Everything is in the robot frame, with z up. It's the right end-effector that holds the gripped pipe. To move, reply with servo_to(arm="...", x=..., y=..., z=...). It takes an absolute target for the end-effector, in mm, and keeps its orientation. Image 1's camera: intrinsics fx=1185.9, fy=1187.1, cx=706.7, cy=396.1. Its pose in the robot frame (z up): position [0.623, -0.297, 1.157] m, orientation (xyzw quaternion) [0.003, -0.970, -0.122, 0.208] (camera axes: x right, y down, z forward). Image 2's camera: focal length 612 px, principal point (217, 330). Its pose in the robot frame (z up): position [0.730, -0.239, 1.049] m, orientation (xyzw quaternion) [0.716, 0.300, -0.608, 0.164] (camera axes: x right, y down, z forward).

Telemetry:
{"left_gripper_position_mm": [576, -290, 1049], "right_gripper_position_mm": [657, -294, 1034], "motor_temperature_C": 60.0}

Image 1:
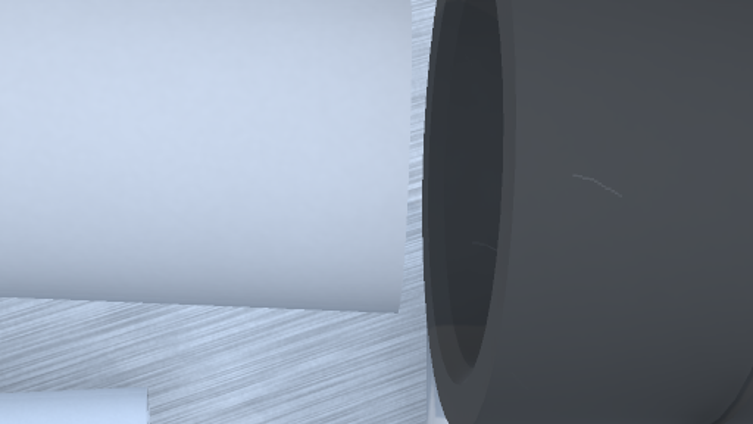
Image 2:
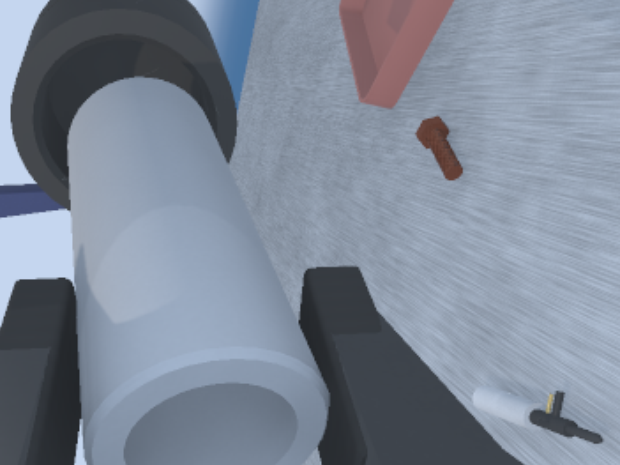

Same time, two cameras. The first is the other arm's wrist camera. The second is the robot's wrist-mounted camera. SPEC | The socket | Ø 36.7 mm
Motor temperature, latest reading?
60.0 C
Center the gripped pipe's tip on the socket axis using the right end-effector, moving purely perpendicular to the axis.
servo_to(arm="right", x=657, y=-292, z=1037)
